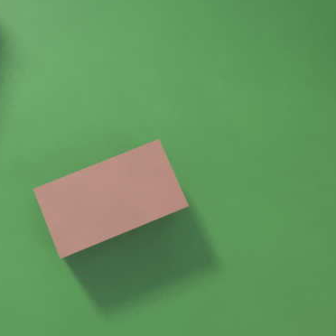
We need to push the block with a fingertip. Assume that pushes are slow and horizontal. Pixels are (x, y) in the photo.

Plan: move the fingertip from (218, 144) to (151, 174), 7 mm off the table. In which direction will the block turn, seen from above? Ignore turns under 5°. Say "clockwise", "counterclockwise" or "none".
none
